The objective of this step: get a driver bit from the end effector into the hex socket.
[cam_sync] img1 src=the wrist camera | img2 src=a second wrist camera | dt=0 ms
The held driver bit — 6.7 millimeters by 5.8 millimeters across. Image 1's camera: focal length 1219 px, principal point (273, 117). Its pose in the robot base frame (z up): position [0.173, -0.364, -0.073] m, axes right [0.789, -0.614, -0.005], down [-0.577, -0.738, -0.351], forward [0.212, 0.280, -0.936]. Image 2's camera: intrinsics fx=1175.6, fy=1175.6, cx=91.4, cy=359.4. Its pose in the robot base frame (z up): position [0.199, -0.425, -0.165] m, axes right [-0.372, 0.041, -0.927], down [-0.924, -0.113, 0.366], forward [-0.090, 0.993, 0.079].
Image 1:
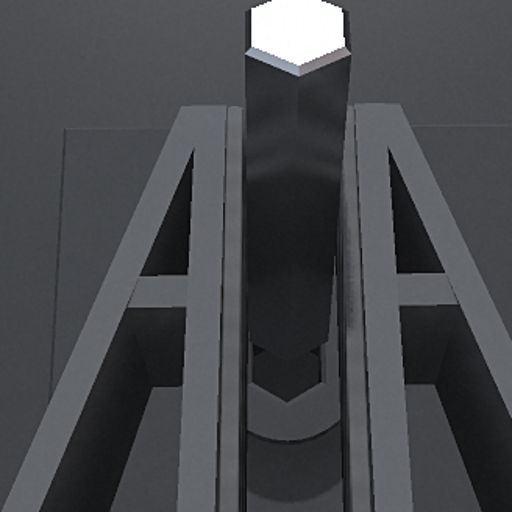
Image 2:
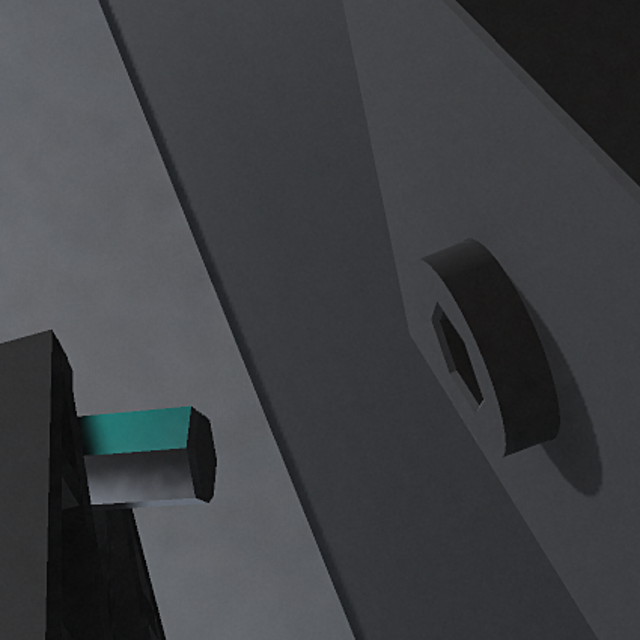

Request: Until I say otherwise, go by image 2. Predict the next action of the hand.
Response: Tilt the driver bit's back end 16° toward the bottom of the picture and 13° to the near side, pivoting on its leading end. Then guide it straight in.
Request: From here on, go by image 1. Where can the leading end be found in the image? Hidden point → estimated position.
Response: (288, 324)
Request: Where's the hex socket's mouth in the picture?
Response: (286, 361)
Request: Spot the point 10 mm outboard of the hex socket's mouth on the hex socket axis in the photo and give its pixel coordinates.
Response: (287, 340)
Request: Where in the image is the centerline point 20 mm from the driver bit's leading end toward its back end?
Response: (293, 151)
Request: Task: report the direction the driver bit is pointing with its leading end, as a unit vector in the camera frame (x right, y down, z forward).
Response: [-0.01, 0.66, 0.75]
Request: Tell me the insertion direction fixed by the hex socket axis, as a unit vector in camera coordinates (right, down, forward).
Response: [0.00, 0.35, 0.94]
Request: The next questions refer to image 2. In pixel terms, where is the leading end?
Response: (206, 454)
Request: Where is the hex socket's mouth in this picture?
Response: (456, 358)
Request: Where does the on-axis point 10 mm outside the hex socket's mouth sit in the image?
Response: (305, 416)
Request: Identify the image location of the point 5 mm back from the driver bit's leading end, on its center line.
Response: (131, 460)
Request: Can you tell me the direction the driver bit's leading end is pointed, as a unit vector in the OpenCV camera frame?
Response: [0.94, -0.10, -0.32]
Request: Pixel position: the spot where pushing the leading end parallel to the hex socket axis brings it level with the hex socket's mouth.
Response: (456, 358)
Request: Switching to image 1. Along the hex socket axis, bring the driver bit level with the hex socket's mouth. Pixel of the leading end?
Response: (286, 361)
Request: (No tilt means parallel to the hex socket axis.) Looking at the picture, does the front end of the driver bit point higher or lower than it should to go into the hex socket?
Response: lower
